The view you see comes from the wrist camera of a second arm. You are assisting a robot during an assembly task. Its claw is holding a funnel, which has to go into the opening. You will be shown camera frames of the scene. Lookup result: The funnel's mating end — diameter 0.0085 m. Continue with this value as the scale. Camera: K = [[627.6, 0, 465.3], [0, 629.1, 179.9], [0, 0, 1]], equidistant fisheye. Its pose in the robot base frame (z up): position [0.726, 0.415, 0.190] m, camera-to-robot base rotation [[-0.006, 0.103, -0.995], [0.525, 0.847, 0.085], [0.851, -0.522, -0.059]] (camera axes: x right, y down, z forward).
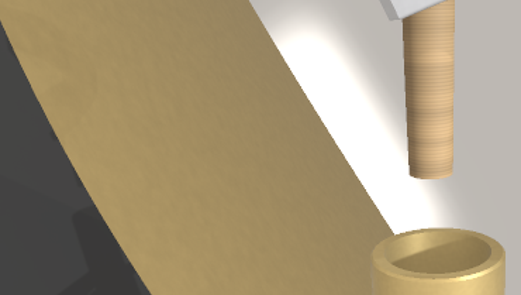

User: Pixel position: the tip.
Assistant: (431, 173)
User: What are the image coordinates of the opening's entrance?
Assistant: (437, 251)
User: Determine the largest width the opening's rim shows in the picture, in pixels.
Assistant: 107 px
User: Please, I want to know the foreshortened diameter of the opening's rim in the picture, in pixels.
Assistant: 42 px
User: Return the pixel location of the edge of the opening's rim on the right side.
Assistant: (491, 249)
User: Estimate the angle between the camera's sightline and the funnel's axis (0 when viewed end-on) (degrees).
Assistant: 74 deg
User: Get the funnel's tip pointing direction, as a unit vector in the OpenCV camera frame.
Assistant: [0.01, 0.96, 0.28]
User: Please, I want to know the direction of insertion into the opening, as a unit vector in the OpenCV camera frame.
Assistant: [0.01, 0.96, 0.28]
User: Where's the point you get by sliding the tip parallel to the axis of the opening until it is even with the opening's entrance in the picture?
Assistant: (432, 242)
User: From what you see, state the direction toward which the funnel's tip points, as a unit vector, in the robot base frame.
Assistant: [-0.18, 0.84, -0.51]
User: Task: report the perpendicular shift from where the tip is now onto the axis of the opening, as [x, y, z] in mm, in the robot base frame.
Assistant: [3.2, 1.0, 0.5]
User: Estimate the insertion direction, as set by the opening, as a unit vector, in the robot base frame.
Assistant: [-0.18, 0.84, -0.51]
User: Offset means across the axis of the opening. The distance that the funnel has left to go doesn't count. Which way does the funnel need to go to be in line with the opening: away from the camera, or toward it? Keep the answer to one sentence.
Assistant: It needs to go toward the camera.
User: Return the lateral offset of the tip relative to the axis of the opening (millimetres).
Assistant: 3.4 mm
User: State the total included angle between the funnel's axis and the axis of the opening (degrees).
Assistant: 0 deg
